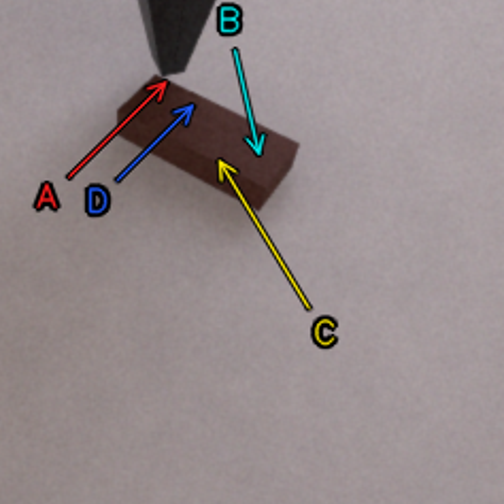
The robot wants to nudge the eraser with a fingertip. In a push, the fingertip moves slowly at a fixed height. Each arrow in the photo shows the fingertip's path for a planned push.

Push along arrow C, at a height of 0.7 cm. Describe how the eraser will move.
It slides, and turns counterclockwise by about 20° (seen from above).
